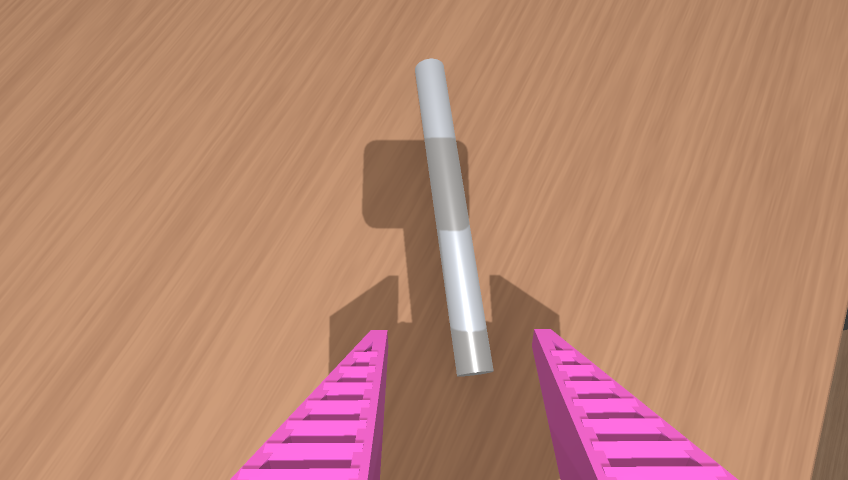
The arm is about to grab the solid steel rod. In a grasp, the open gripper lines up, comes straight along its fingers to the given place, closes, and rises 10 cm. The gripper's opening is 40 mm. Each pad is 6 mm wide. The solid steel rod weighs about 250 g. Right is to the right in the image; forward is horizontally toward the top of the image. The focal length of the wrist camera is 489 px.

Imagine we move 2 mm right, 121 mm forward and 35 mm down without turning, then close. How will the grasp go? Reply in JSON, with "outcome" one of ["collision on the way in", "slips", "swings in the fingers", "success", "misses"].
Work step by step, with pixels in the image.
Open fingertips: (405, 66) and (498, 65)
Their height above the table: 57 mm
Way in: clear.
Between the pads: nothing. They close 50 mm to the side of it.
Answer: {"outcome": "misses"}

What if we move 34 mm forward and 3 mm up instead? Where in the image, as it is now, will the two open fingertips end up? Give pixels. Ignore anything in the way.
(390, 219) and (526, 218)

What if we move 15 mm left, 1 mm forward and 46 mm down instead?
(355, 355) and (465, 354)

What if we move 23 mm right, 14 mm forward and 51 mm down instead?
(457, 321) and (561, 320)

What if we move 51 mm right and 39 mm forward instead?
(559, 208) and (691, 207)
